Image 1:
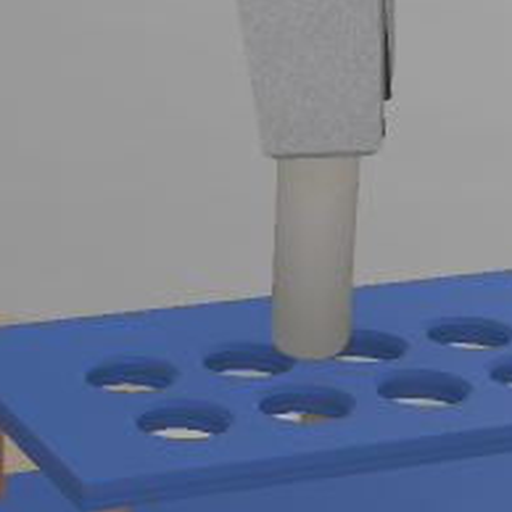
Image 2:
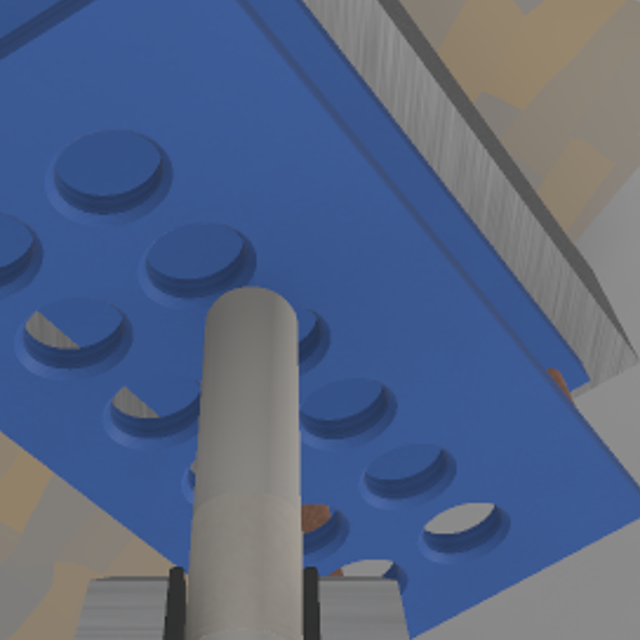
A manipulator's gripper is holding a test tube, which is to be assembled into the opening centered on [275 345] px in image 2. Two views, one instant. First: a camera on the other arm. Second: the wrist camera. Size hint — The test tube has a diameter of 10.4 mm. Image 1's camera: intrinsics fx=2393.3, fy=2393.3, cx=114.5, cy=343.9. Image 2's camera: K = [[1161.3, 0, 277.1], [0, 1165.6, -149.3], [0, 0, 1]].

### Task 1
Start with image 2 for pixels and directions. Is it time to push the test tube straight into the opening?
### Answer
No. Swing the test tube's tail end 9° right, pivoting on its tip. Shift the test tube 2 mm right and 7 mm away from the camera. Then guide it straight in.
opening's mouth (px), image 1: [359, 345]
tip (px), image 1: [309, 342]
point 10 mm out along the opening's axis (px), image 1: [364, 273]
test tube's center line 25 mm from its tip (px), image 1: [318, 170]
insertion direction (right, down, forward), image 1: [-0.02, 0.94, 0.34]
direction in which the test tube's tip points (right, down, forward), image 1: [-0.01, 0.87, 0.49]
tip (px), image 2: [251, 315]
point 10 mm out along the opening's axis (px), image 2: [290, 420]
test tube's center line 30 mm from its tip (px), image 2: [245, 587]
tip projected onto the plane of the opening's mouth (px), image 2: [250, 309]
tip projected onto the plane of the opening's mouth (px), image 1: [308, 348]
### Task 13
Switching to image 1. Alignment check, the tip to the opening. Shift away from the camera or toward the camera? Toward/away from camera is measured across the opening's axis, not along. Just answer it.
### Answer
away
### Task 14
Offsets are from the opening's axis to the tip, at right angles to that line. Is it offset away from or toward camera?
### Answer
Toward
